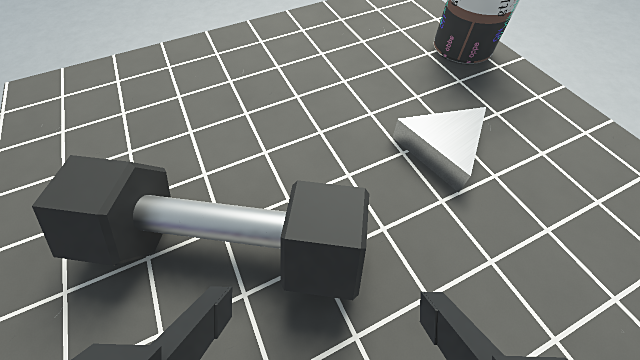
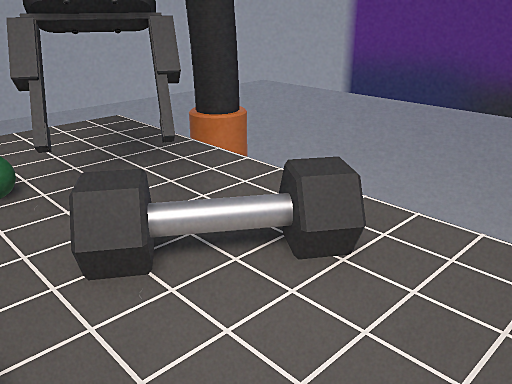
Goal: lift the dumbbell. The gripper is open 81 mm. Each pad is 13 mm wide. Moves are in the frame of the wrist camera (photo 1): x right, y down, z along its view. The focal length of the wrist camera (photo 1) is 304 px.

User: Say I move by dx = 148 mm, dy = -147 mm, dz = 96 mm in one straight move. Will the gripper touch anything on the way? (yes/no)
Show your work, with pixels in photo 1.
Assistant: Path of the gripper's tip: (325, 304) to (520, 55)
Height above the table: 74 mm to 74 mm
Nothing is in the way.
Answer: no

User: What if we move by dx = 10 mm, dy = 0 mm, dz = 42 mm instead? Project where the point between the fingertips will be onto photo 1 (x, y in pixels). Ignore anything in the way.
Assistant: (341, 273)

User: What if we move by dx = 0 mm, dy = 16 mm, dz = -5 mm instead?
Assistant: (325, 346)
